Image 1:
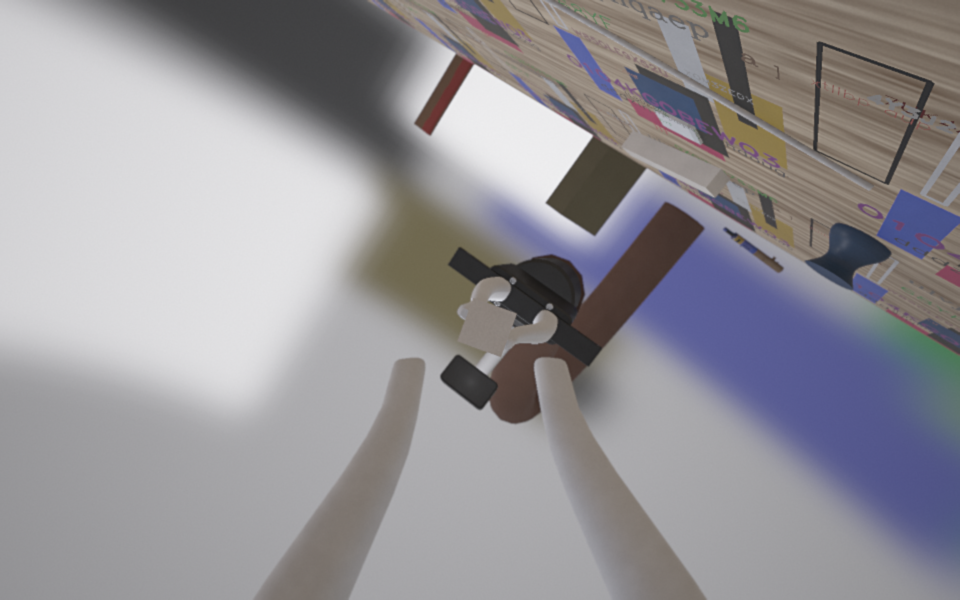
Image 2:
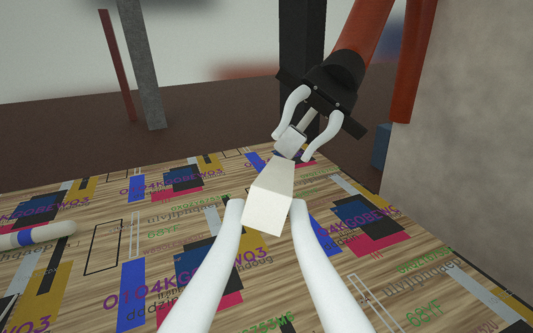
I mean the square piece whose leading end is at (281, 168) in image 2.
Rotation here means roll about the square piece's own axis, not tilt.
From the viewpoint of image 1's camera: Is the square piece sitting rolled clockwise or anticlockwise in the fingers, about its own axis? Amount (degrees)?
Anticlockwise, 17°
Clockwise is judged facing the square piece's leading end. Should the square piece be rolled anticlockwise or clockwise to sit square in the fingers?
Clockwise
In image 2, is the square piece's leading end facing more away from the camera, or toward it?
Away
